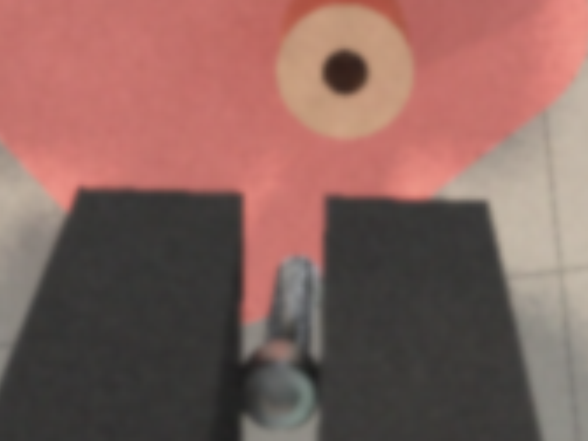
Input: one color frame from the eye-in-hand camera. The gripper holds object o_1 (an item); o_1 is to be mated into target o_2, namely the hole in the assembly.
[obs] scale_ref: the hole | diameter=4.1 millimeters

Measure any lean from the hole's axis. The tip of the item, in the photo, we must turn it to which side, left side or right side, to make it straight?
left

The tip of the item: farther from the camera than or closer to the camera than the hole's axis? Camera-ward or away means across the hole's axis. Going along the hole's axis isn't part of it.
Farther

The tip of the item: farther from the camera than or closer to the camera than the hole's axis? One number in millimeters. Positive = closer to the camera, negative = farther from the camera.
-3.2

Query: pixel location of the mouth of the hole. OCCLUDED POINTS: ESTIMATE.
(345, 72)

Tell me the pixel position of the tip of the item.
(298, 274)

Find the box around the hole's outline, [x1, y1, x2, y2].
[321, 49, 368, 95]

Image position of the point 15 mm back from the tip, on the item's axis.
(283, 365)

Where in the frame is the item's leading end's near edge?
(298, 253)

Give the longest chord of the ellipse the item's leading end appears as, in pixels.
45 px

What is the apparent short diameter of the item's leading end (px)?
41 px

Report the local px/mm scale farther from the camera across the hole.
11.4

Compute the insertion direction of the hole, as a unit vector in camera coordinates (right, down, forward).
[-0.05, -0.43, 0.90]

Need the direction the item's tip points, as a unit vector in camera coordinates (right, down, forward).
[-0.01, -0.42, 0.91]

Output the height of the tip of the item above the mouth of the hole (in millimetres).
40.0 mm
